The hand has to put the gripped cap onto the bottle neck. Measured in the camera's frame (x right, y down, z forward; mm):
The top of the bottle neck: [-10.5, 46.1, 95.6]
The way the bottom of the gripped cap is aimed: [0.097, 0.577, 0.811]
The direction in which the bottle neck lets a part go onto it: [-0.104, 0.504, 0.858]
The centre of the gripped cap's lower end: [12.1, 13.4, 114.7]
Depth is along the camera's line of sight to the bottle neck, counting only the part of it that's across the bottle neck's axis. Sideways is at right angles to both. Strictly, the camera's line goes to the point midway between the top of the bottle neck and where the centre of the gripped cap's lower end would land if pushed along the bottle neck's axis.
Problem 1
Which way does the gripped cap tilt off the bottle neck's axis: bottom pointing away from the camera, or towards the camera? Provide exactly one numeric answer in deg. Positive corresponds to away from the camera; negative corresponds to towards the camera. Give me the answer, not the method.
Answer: 0
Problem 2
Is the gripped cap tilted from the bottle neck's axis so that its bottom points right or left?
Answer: right
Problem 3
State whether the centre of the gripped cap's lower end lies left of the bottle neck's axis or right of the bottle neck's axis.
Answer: right
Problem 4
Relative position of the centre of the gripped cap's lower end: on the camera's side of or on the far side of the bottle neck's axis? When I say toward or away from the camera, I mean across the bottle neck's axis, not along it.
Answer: far side
